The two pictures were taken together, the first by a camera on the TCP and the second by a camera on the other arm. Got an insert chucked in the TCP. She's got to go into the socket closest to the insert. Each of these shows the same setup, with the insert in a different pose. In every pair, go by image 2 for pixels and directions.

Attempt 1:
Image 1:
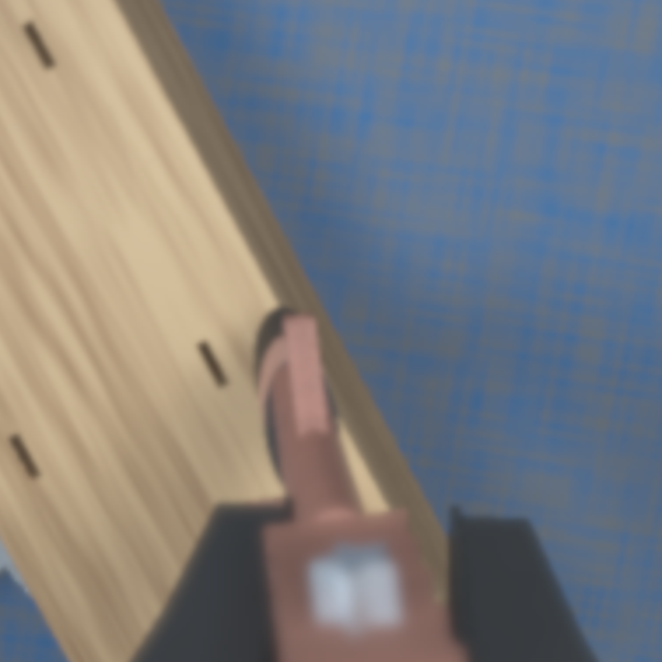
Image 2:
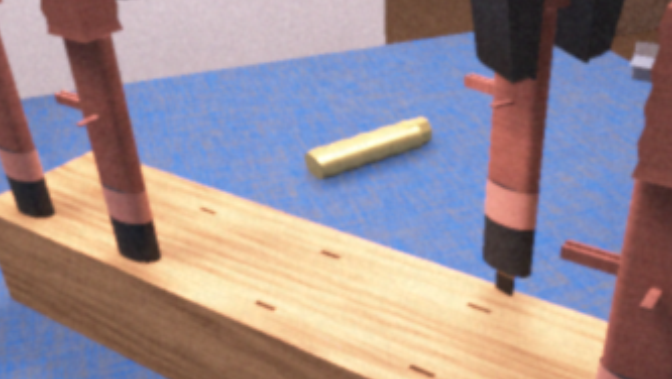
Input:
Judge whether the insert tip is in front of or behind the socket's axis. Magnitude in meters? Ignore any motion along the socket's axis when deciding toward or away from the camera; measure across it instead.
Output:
behind, 0.005 m
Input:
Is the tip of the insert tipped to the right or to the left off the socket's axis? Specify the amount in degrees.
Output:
0.0°
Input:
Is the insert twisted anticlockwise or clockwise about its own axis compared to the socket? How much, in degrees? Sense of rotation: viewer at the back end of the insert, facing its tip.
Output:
clockwise, 21.0°
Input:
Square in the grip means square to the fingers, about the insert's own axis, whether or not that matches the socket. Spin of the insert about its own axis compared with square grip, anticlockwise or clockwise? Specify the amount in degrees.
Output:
anticlockwise, 7.4°
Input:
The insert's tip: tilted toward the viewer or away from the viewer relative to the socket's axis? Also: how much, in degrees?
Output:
toward, 6.7°
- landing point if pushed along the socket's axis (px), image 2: (503, 293)

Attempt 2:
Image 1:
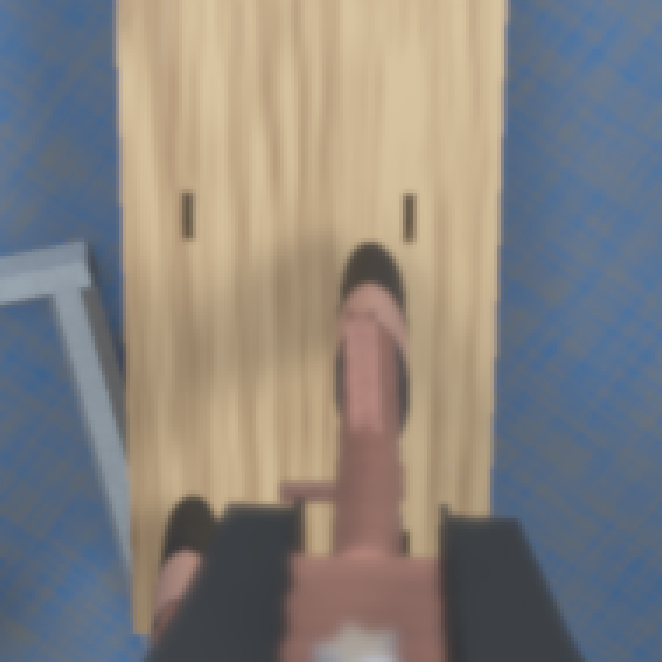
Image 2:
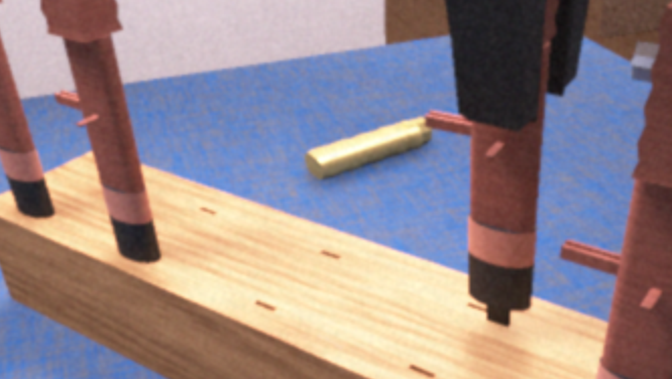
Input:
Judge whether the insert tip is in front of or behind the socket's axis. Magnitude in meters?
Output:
in front, 0.006 m
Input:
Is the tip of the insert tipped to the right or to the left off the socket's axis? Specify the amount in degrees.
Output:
right, 1.7°
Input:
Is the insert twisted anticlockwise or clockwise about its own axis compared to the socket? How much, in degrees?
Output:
anticlockwise, 3.3°
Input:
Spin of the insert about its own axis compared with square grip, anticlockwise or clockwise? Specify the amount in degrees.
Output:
anticlockwise, 3.3°
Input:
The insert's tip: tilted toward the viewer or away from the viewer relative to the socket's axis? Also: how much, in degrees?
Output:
away, 3.3°
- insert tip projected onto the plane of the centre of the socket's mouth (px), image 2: (497, 327)
